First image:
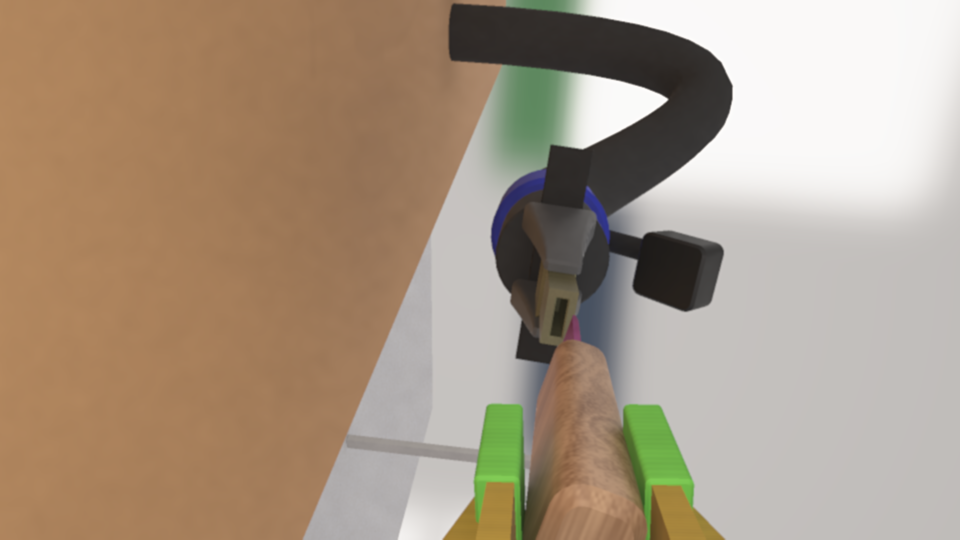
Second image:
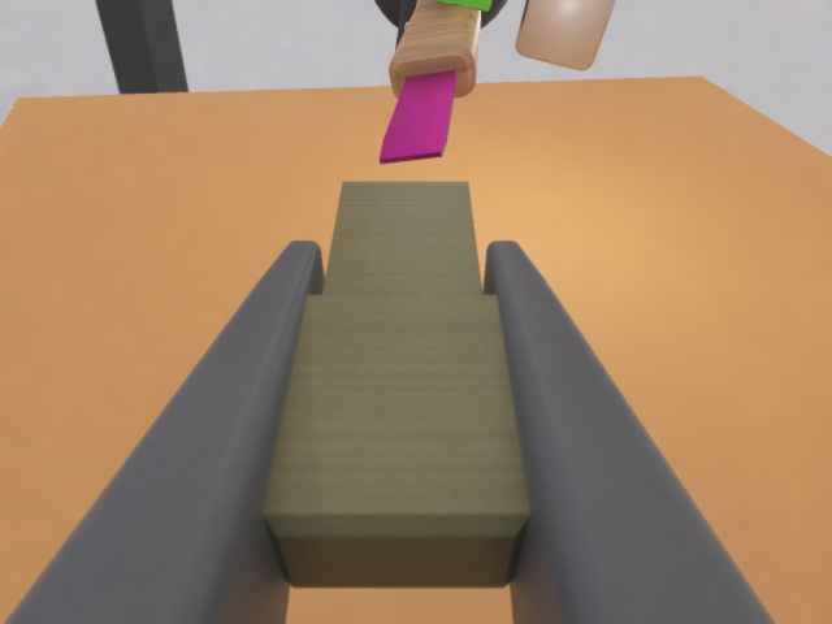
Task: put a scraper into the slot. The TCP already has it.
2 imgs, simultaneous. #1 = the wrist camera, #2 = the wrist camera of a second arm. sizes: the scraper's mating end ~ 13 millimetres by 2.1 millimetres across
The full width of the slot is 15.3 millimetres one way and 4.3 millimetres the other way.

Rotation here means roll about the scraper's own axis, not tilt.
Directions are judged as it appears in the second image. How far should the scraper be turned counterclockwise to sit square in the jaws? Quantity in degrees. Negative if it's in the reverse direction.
-21

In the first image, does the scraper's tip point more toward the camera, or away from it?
away

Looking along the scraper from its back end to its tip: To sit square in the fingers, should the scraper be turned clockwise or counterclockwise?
counterclockwise

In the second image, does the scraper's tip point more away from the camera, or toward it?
toward
